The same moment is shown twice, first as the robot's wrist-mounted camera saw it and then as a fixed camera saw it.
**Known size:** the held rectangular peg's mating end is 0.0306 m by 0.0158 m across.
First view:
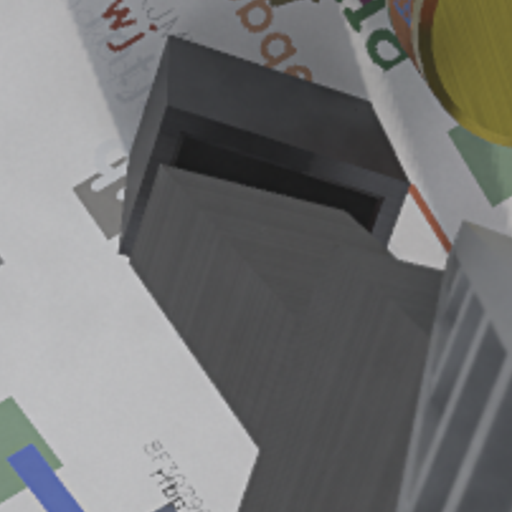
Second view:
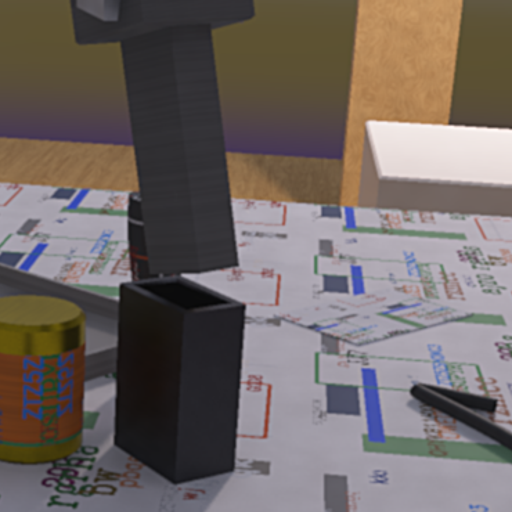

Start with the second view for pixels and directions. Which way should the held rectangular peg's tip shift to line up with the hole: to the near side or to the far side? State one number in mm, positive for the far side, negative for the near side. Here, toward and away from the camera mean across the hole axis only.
2.5

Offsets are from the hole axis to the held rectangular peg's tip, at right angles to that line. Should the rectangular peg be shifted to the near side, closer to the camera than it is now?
No

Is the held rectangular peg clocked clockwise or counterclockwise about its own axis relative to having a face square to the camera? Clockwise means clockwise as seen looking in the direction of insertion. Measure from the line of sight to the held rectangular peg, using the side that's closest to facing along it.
Counterclockwise

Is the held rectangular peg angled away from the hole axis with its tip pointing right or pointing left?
Right

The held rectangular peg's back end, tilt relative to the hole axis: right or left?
Left

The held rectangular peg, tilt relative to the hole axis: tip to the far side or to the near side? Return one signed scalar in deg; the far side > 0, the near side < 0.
-11

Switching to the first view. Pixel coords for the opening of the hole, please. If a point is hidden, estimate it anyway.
(265, 218)

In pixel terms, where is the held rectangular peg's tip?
(238, 236)

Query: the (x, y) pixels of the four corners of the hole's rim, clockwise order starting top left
(184, 137), (378, 199), (342, 297), (150, 238)

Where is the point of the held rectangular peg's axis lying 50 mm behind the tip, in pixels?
(350, 360)

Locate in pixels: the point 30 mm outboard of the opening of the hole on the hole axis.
(275, 278)

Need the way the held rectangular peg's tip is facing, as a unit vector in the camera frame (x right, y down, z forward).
[-0.37, -0.35, 0.86]

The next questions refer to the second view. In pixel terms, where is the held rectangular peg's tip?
(193, 270)

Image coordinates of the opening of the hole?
(181, 293)

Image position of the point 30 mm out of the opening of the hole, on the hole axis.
(186, 206)

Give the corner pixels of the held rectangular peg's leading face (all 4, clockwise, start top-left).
(149, 273), (187, 267), (239, 266), (200, 273)

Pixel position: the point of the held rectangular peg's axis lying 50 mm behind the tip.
(175, 120)

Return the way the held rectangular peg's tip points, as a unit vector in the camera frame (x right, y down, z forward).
[0.13, 0.98, 0.15]

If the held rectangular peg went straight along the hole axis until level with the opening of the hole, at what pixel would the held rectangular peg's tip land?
(192, 296)

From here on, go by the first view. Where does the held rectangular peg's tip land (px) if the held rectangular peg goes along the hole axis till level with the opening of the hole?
(236, 219)
